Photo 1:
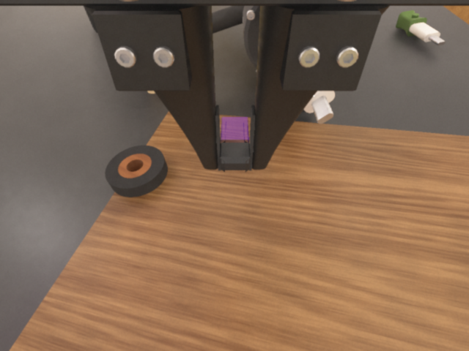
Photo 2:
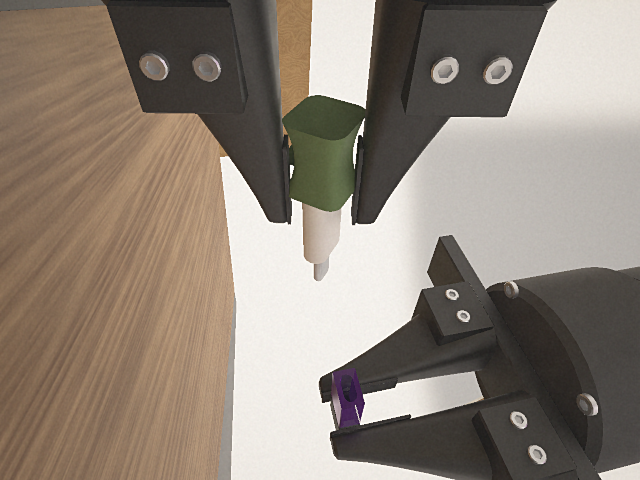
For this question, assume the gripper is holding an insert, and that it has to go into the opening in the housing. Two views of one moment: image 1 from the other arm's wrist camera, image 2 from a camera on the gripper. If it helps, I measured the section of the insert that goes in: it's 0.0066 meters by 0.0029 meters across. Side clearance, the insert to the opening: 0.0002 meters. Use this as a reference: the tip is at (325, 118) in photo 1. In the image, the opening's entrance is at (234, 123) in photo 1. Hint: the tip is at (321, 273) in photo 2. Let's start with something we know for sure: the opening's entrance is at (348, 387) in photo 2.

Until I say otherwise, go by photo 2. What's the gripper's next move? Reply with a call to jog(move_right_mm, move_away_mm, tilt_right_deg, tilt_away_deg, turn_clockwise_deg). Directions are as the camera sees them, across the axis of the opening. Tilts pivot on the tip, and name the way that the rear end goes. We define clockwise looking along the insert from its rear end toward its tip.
jog(9.8, -33.9, 0, 0, -41)
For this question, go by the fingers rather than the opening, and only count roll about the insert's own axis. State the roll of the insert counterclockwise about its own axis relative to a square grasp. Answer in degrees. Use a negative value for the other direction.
-28
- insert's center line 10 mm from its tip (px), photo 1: (320, 104)
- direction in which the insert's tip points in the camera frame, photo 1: [0.00, 0.72, -0.70]
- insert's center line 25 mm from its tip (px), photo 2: (322, 214)
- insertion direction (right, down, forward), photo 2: [-0.01, 0.68, 0.74]
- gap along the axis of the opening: 0.24 cm
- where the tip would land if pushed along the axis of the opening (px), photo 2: (321, 278)
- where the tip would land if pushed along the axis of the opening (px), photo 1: (326, 122)
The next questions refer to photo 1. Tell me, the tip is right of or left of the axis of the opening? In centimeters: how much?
3.42 cm right
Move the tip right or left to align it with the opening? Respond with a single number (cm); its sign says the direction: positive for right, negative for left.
-3.42
